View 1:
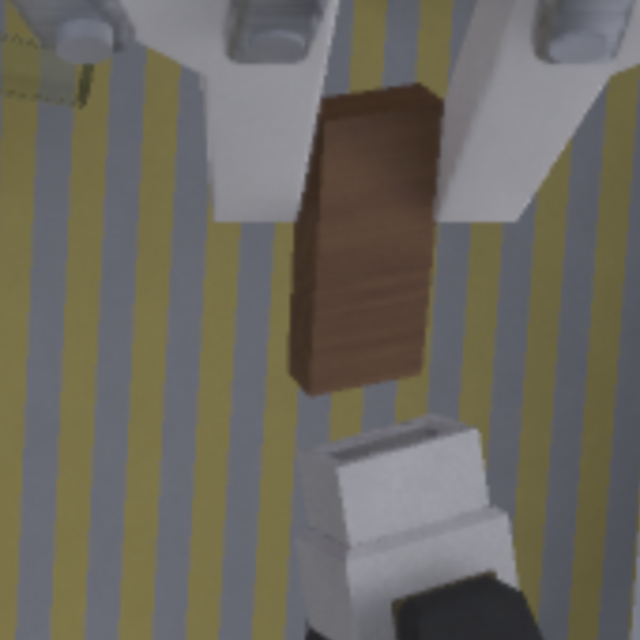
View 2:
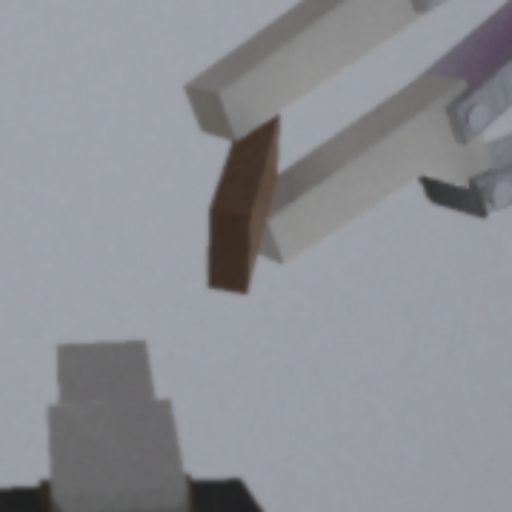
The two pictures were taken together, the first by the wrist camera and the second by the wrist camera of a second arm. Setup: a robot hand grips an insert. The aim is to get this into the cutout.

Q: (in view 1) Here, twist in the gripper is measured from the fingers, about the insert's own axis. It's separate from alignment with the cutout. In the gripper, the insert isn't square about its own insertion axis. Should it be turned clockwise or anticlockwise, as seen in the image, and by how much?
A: clockwise, 21°
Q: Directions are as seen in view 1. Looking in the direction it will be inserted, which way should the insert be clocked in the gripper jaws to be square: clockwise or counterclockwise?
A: Clockwise
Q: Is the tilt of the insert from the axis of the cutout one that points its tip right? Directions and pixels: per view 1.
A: no
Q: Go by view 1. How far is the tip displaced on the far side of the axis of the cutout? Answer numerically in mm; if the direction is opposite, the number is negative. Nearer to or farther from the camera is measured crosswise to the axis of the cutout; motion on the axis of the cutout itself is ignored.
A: -21
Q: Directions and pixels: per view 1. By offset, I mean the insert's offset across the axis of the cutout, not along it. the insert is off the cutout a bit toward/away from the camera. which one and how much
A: toward, 21 mm
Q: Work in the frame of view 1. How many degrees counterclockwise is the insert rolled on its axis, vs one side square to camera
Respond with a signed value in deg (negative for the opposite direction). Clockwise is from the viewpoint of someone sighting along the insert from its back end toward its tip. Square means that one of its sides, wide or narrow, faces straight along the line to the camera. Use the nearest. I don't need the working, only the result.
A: +28
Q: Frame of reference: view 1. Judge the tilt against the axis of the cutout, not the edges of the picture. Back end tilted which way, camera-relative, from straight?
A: Toward the camera.
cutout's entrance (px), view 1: (386, 439)
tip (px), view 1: (354, 373)
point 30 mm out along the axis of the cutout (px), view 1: (347, 191)
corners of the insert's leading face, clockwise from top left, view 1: (287, 371), (397, 350), (421, 374), (309, 397)
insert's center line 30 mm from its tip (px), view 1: (373, 107)
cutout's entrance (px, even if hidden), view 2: (101, 396)
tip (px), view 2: (228, 252)
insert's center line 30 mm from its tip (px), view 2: (260, 142)
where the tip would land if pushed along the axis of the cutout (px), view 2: (250, 324)
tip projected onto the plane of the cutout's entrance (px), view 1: (373, 493)
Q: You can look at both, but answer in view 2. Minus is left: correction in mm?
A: -20 mm
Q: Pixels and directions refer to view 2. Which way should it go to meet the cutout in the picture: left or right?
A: Left
